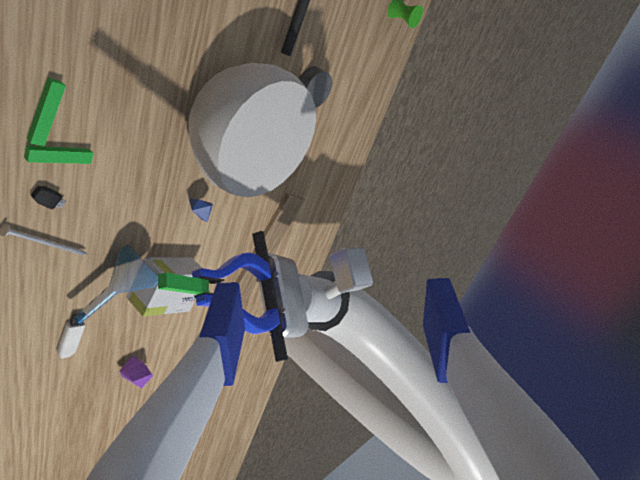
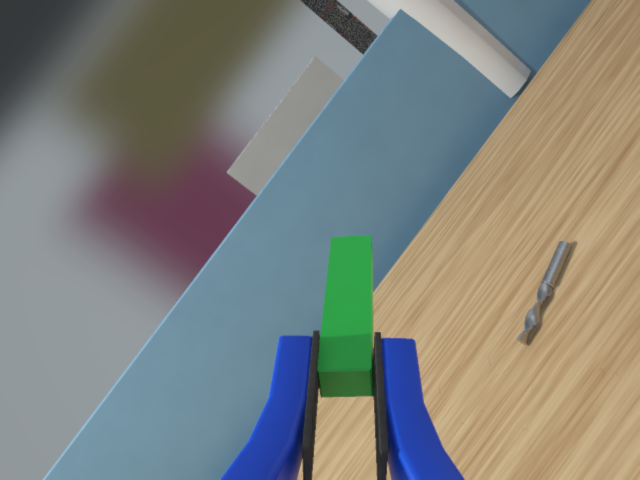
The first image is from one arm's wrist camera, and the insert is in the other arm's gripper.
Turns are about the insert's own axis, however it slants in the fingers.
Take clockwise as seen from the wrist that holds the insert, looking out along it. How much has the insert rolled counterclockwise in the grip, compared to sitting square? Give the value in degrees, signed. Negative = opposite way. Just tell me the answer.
5

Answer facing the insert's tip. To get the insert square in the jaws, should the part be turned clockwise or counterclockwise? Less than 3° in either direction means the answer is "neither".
counterclockwise

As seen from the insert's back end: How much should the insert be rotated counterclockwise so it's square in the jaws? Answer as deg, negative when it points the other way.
-5
